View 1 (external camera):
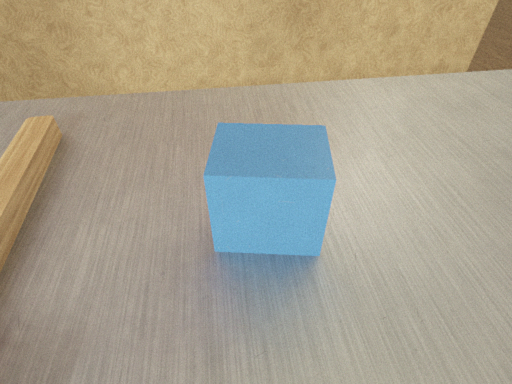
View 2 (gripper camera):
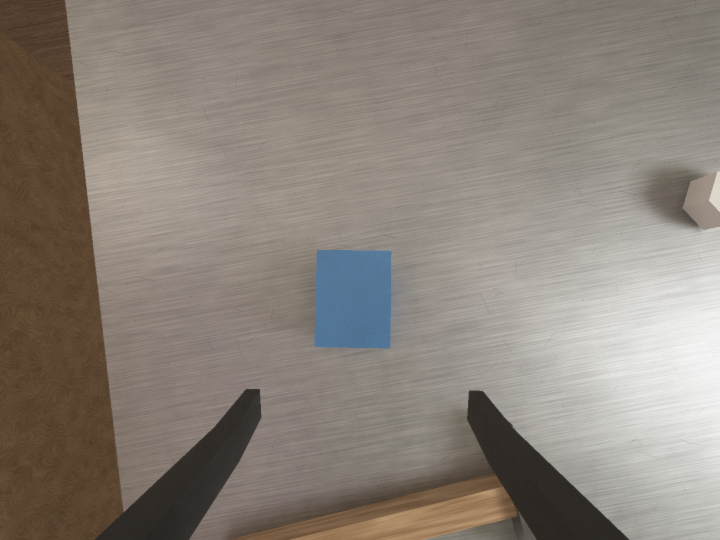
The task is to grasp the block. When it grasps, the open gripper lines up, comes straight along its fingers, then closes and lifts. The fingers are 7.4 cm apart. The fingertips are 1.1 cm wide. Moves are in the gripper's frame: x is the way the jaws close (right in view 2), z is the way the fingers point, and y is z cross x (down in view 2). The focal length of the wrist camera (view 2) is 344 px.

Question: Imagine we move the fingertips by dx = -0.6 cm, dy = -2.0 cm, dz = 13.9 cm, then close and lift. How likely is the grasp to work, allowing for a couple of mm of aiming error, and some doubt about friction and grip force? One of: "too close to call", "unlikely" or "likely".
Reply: likely

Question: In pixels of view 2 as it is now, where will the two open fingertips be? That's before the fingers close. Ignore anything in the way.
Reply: [306, 274] and [405, 275]

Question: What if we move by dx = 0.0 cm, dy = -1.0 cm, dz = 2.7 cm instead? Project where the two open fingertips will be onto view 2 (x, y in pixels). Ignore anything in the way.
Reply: [278, 347] and [450, 348]

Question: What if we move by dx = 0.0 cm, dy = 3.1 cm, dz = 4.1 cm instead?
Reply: [288, 413] and [439, 415]

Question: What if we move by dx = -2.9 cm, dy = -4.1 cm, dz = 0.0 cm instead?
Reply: [169, 292] and [388, 293]

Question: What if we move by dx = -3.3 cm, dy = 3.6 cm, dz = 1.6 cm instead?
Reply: [198, 459] and [372, 460]

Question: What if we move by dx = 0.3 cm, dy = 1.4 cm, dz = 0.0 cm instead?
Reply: [269, 439] and [473, 441]

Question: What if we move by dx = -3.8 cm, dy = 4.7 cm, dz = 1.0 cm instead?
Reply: [182, 492] and [361, 494]

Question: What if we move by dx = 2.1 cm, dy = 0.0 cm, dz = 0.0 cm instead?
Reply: [317, 403] and [526, 405]

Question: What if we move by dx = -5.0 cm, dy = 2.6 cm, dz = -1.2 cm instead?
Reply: [107, 491] and [324, 494]
